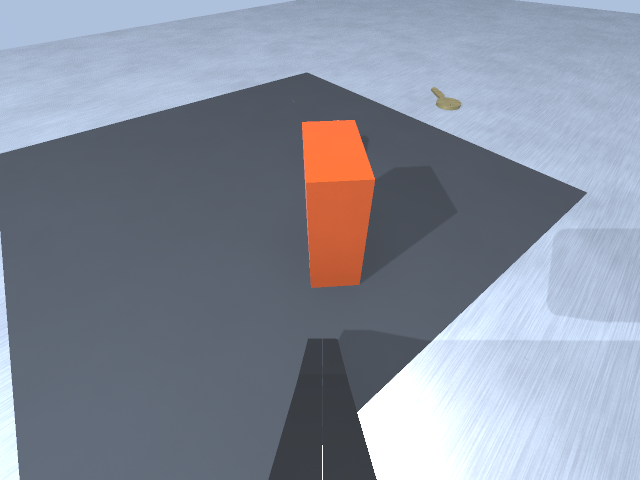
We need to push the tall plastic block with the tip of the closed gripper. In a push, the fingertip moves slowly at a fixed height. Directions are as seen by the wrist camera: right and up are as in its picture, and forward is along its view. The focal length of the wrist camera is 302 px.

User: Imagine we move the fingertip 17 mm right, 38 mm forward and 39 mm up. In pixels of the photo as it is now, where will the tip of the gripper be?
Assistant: (352, 261)

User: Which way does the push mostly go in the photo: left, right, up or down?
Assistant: up

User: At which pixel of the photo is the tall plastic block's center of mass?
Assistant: (331, 207)

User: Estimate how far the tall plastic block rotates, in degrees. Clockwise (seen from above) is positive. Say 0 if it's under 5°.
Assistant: -9
